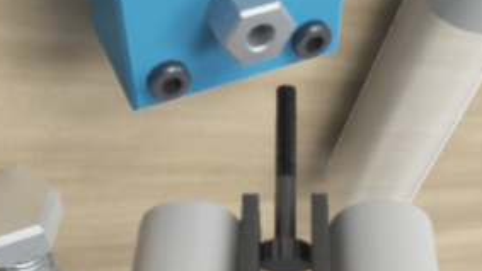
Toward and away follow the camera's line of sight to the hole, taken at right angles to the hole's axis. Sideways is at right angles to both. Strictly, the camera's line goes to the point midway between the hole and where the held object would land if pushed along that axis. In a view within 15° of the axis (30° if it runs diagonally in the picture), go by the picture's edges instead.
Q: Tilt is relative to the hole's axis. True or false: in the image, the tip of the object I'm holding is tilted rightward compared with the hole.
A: True
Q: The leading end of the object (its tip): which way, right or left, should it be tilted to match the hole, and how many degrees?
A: Left, 28°
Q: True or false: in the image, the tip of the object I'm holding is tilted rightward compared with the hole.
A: True
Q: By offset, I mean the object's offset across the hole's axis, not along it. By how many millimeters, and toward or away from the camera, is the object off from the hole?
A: 8.8 mm away from the camera.
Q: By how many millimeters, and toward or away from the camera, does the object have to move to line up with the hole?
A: 8.8 mm toward the camera.
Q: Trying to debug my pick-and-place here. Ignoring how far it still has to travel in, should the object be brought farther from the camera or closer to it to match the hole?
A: Closer
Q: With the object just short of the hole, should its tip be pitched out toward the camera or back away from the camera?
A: Back away from the camera
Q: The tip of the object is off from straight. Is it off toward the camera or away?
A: toward
